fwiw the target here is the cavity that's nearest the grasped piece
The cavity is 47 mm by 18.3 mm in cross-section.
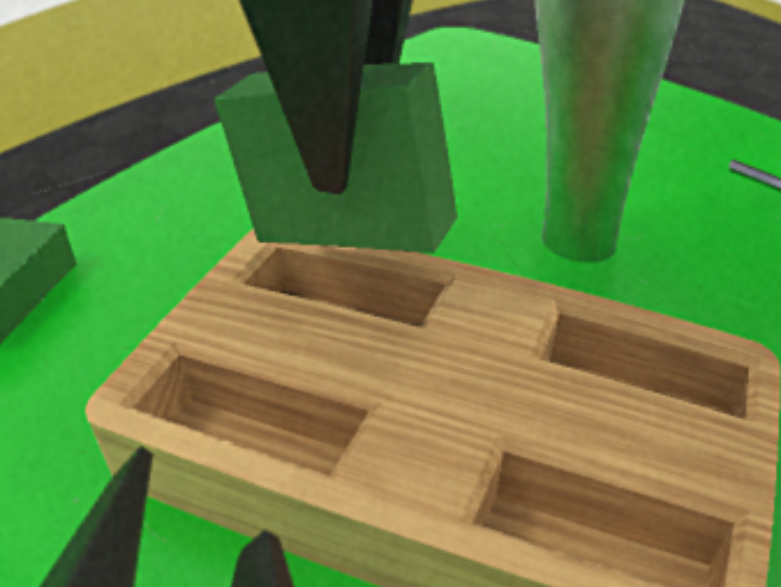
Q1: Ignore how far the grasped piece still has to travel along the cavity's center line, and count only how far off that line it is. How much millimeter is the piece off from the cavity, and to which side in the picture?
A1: 3.7 mm to the right

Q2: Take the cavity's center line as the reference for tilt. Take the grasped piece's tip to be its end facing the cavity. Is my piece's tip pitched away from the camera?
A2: No.

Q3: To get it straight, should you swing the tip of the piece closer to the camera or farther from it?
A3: farther

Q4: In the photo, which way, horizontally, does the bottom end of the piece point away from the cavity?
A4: Right

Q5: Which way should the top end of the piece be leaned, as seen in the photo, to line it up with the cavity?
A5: Right

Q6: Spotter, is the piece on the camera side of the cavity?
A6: Yes

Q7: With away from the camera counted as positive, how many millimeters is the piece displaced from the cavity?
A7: -1.9 mm
